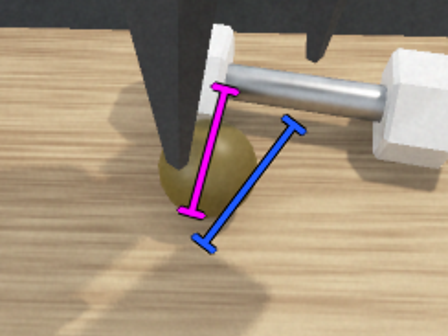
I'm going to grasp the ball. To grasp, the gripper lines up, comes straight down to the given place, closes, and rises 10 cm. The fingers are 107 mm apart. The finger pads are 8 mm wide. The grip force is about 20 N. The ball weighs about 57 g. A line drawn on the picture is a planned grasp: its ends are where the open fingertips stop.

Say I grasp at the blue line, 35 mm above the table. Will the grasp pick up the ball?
No.
